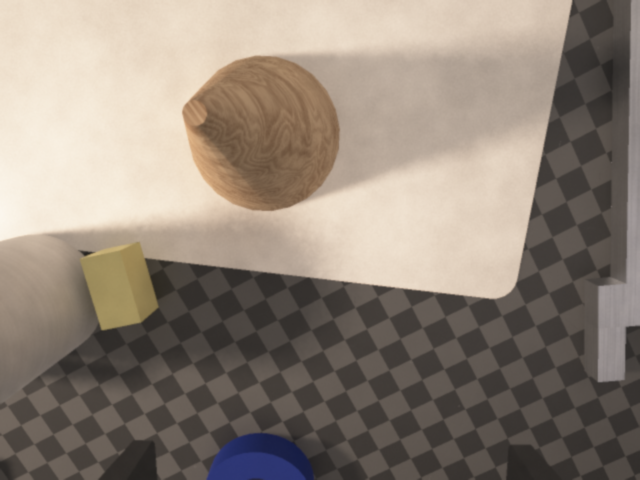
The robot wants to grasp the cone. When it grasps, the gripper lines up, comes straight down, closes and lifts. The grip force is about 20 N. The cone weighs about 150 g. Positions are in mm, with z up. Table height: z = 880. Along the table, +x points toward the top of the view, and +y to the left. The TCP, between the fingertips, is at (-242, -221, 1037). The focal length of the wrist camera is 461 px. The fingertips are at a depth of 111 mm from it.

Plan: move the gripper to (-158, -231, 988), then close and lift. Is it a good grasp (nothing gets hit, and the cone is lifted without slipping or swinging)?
No.
